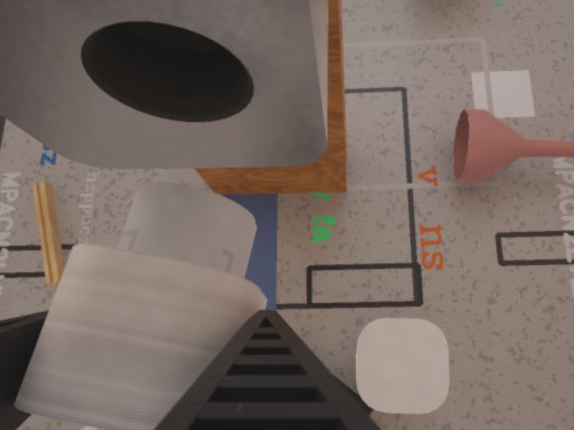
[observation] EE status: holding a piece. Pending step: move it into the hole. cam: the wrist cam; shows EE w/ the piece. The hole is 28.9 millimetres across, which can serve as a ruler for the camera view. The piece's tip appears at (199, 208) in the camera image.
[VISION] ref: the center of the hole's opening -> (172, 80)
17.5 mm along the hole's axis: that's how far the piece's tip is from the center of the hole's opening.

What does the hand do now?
Swing the piece's back end 11° to the right, pivoting on its leading end. Move the piece 8 mm to the left and 23 mm nearer to the camera. Then push it straight in.
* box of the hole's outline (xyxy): [87, 25, 248, 119]
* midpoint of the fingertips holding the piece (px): (164, 341)
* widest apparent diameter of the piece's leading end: 118 px
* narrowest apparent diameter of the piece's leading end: 35 px
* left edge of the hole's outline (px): (88, 64)
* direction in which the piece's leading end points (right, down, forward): [0.18, -0.94, 0.29]
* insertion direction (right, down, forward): [0.00, -0.97, 0.24]
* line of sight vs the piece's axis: 72°
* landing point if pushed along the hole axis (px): (205, 140)
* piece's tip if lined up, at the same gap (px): (163, 165)
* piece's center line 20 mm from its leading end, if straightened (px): (193, 293)
